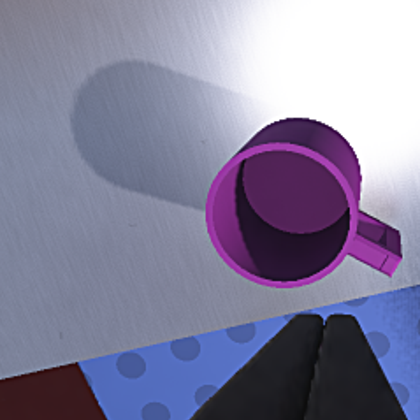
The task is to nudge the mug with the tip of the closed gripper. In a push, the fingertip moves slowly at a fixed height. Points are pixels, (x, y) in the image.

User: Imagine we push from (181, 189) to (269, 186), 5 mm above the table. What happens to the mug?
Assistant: It slides along with almost no turn.
